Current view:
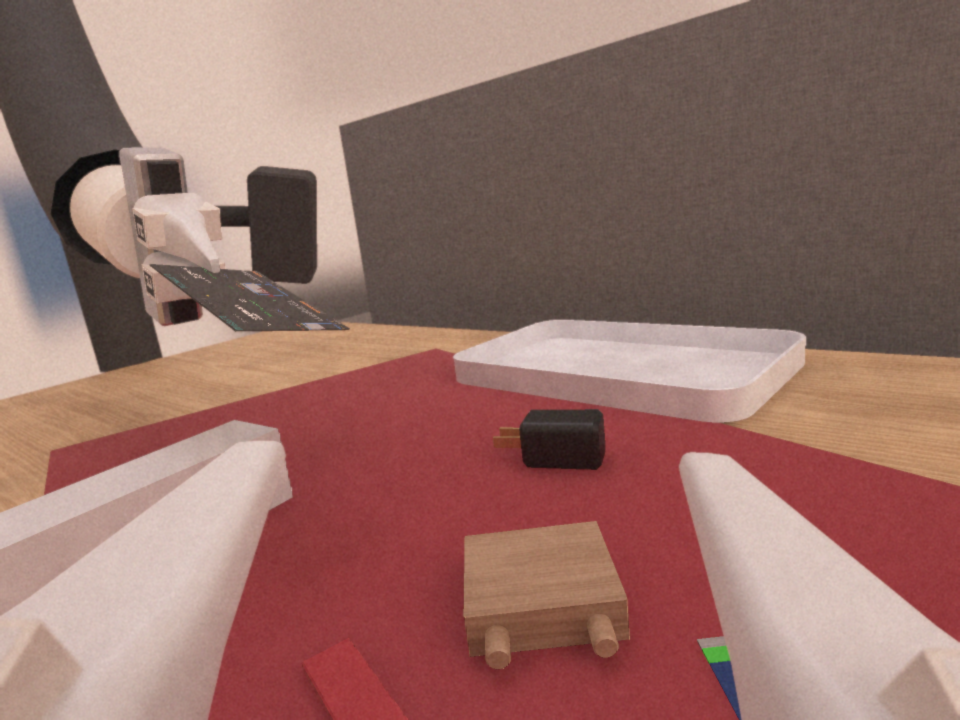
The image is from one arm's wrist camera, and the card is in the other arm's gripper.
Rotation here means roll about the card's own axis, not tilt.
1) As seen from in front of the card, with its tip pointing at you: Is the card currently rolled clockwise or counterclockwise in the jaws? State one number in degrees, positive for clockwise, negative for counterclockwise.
13.5
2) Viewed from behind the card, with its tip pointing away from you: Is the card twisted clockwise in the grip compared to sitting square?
no
